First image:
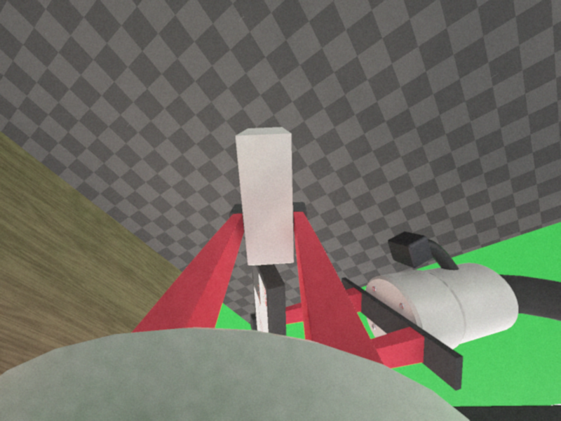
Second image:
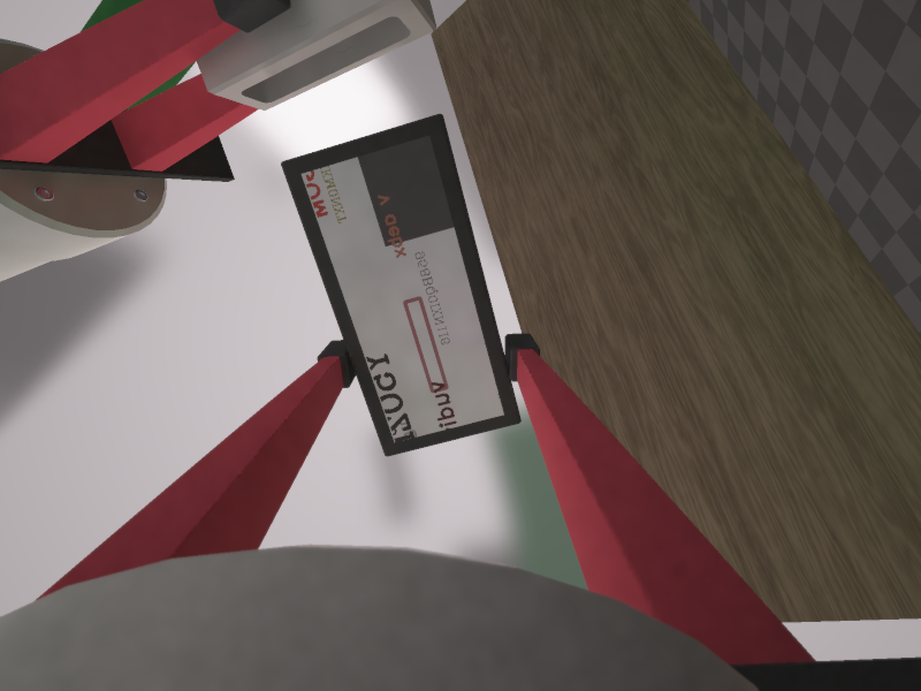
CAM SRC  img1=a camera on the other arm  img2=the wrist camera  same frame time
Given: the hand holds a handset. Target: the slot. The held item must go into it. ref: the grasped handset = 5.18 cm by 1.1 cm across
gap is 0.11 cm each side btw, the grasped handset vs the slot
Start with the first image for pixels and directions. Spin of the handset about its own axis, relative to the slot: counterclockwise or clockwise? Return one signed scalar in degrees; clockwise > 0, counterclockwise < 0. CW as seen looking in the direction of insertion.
15
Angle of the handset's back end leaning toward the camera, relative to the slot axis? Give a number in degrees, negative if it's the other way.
0
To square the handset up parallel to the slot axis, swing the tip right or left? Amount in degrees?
0 deg
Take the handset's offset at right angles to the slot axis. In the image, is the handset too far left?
Yes
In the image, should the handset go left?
No
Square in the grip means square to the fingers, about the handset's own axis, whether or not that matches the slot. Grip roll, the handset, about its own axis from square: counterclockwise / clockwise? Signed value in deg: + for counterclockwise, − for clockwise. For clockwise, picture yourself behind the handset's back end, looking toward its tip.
1
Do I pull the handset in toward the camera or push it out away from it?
Pull it in toward the camera, 4 mm.
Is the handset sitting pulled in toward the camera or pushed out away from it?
Pushed out away from the camera, 4 mm.
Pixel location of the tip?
(265, 262)
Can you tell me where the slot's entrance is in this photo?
(268, 235)
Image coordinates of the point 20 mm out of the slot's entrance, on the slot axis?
(270, 262)
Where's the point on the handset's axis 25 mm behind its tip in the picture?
(267, 293)
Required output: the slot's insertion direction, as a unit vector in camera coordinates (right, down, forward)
[-0.04, -0.94, -0.35]
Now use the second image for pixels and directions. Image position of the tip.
(363, 141)
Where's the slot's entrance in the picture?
(323, 64)
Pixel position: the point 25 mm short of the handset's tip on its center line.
(388, 222)
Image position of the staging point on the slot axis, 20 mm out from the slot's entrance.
(345, 136)
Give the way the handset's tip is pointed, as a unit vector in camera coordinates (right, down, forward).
[-0.27, -0.93, -0.24]
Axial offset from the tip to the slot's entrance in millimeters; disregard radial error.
22 mm
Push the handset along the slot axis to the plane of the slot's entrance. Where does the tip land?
(340, 64)
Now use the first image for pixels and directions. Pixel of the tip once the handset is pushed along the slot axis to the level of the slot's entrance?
(263, 233)
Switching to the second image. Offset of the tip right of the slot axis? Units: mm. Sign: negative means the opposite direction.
5
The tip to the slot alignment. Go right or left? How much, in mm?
Left, 5 mm
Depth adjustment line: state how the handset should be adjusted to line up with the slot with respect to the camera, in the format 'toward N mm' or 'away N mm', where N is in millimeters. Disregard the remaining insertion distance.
toward 2 mm
